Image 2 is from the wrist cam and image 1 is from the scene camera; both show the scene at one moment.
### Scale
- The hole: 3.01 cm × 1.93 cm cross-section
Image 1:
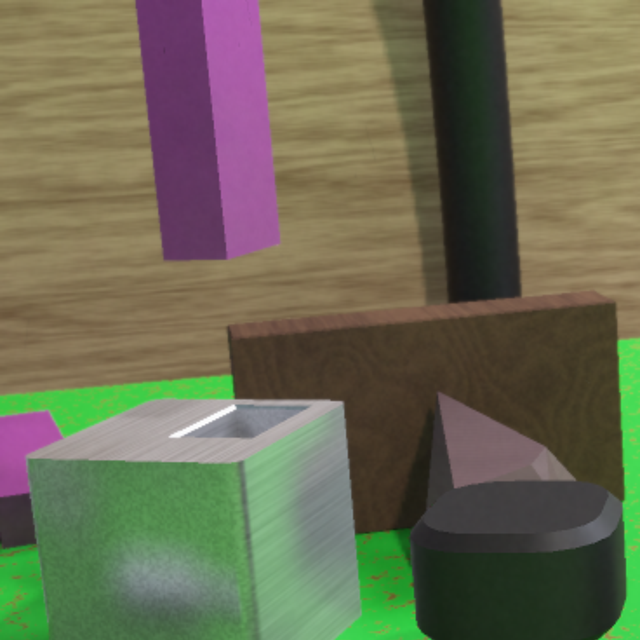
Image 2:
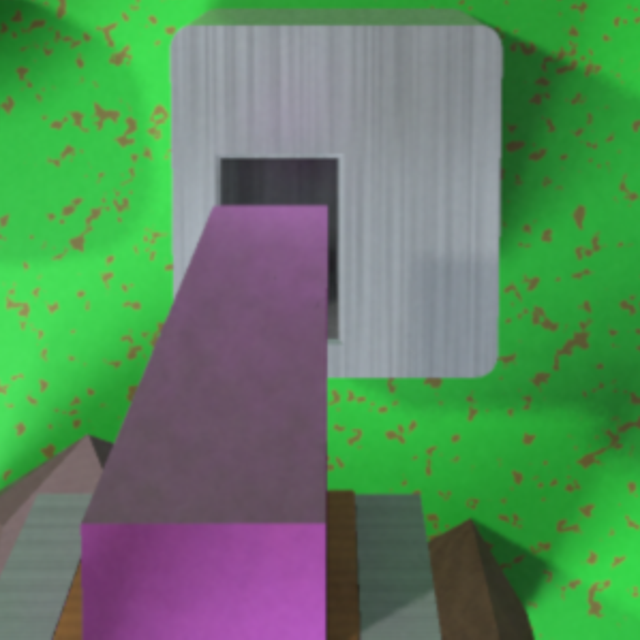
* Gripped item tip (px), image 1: (223, 251)

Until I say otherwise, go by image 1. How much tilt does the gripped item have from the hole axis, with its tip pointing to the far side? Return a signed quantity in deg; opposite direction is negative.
-0.1
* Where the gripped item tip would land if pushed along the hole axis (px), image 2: (279, 243)

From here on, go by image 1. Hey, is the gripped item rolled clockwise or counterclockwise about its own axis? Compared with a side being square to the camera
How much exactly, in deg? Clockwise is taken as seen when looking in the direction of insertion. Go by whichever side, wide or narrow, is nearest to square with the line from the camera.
Clockwise, 28.3 degrees
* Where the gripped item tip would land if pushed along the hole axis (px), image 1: (240, 421)
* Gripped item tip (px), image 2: (270, 300)

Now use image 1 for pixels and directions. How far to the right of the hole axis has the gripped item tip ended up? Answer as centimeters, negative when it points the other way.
-0.05
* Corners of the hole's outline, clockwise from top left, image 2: (219, 158), (339, 158), (338, 339), (221, 339)
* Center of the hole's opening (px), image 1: (242, 420)
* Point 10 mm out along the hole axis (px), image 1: (238, 378)
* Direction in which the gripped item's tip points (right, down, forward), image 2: [0.00, -0.13, 0.99]
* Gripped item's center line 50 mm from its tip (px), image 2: (253, 409)
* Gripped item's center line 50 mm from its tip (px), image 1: (200, 24)
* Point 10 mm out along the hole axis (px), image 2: (277, 262)
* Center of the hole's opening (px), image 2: (279, 249)

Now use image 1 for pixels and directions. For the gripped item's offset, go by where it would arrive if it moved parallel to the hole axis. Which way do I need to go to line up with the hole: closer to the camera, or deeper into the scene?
Deeper into the scene.

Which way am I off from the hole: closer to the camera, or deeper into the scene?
Closer to the camera.
